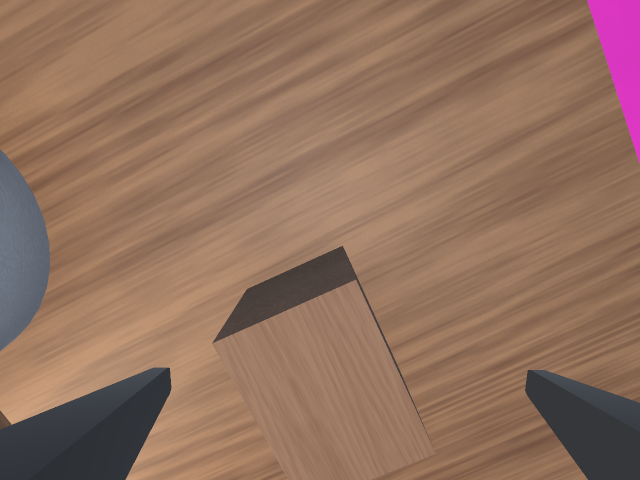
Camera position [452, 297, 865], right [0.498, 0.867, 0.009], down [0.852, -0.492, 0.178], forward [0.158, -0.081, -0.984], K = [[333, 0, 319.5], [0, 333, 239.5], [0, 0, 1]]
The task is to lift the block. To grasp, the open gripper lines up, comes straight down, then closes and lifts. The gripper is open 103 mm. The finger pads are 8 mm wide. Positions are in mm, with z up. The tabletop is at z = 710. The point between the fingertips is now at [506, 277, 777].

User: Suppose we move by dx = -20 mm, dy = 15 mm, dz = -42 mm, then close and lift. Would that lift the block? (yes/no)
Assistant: no

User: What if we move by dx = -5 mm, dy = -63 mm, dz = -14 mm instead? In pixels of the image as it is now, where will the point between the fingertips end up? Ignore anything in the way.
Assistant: [178, 428]

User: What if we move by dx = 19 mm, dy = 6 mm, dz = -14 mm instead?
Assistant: [387, 390]
